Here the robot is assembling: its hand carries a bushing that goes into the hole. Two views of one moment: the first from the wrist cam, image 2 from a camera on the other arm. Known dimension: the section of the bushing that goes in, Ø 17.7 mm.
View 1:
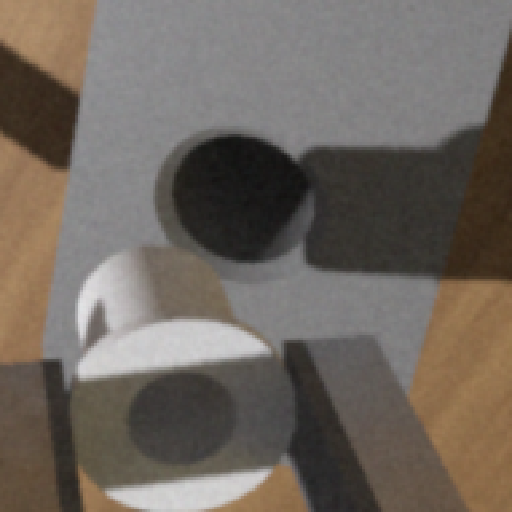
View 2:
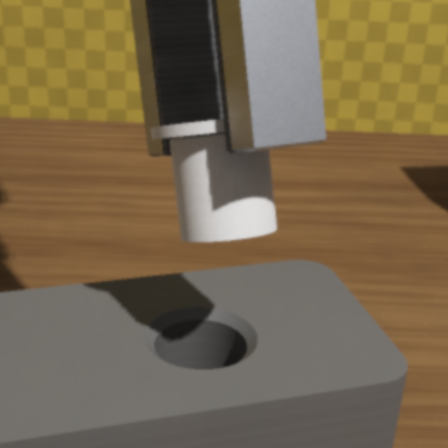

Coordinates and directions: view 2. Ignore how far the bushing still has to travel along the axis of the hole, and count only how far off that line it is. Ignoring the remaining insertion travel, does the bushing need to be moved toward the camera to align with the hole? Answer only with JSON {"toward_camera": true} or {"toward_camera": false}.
{"toward_camera": false}
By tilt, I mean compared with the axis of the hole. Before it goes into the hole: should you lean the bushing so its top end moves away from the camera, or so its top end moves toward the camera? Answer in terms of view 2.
toward
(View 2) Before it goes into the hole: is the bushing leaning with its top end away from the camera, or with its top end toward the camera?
away
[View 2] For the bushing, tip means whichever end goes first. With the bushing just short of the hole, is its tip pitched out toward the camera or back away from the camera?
Out toward the camera
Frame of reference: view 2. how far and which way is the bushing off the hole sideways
4 mm right
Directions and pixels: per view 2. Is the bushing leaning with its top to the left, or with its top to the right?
Top to the left
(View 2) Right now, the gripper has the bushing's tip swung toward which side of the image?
Right
